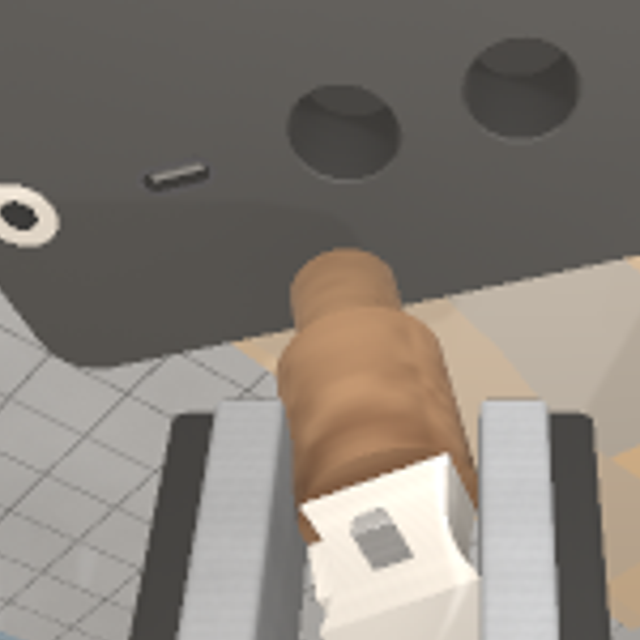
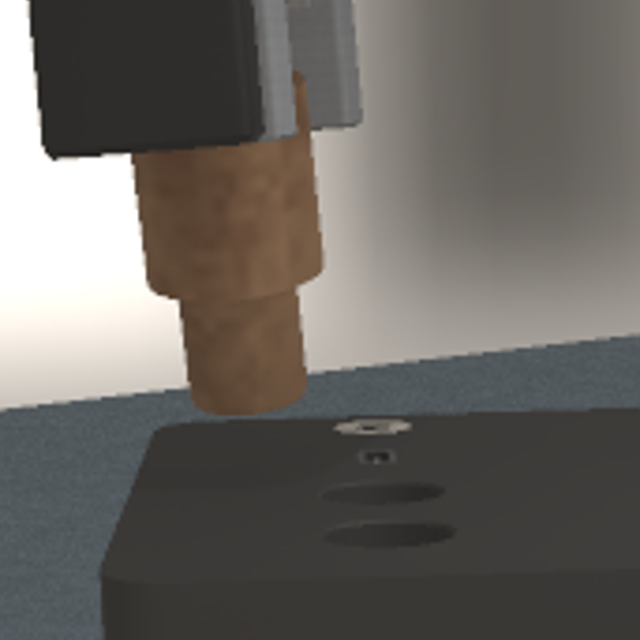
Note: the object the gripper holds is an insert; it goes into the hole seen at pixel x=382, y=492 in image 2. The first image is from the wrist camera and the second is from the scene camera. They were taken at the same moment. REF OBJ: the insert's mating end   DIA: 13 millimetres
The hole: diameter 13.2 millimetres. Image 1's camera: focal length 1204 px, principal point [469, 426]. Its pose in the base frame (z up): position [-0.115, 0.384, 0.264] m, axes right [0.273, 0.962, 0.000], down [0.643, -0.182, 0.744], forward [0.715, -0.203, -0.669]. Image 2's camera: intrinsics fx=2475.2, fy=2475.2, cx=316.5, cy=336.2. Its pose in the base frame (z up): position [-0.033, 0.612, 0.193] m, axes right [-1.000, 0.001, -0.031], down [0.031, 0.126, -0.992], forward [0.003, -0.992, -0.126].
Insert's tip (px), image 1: [342, 288]
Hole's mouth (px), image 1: [343, 136]
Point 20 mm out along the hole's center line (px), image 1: [330, 244]
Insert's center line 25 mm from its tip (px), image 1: [375, 440]
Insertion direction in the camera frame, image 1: [0.00, -0.74, 0.67]
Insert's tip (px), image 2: [249, 395]
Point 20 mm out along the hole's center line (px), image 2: [376, 309]
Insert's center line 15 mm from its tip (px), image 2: [234, 265]
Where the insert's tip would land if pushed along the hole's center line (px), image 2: [252, 488]
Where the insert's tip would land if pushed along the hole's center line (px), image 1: [348, 234]
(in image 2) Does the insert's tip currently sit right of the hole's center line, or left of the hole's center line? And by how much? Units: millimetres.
14 mm left
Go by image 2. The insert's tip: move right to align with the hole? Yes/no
Yes
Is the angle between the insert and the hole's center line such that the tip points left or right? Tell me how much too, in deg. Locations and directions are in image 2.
4 deg right
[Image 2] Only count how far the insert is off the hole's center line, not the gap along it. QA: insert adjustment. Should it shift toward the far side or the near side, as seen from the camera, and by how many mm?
Near side, 5 mm
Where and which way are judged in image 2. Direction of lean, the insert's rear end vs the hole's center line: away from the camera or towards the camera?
Towards
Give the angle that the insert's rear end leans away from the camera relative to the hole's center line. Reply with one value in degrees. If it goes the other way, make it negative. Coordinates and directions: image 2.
-12
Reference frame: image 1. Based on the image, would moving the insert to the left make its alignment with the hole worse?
No
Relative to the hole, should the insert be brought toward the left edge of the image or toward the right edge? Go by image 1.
It should be brought toward the left edge.
